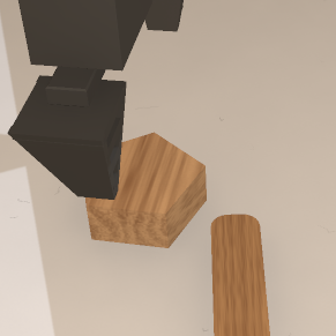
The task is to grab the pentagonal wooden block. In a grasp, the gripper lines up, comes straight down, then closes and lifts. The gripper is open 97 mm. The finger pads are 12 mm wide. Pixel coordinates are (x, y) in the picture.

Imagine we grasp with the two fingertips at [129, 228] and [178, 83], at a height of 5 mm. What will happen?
A finger hits the pentagonal wooden block on the way in.
